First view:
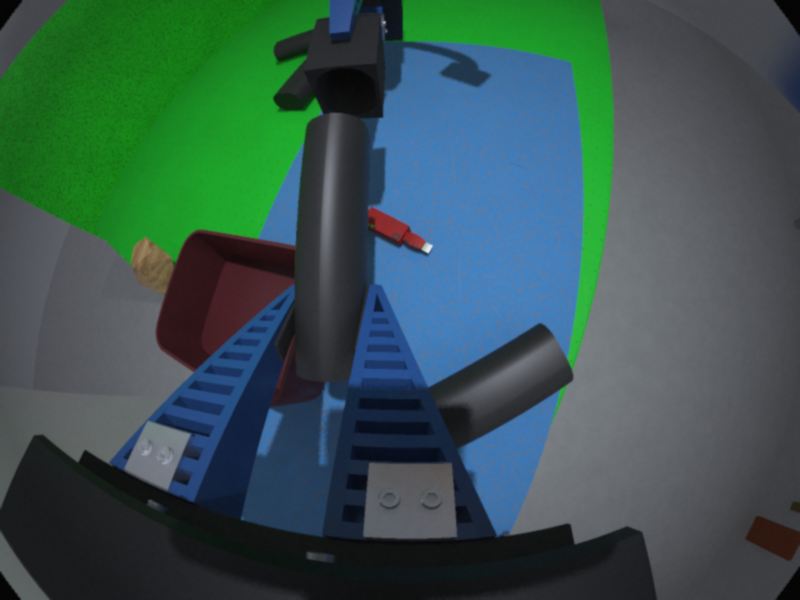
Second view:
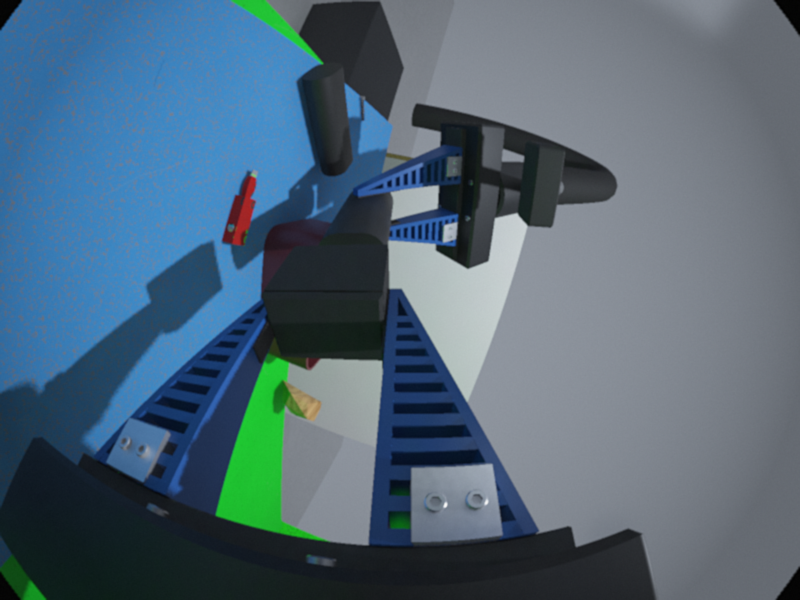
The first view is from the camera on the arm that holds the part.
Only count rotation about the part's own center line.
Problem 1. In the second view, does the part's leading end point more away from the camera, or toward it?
toward

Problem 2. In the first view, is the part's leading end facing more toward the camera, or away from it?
away

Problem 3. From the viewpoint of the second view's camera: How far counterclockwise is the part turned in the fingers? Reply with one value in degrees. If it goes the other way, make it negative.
0

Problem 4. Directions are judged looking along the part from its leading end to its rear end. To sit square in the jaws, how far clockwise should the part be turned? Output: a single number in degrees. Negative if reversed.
0
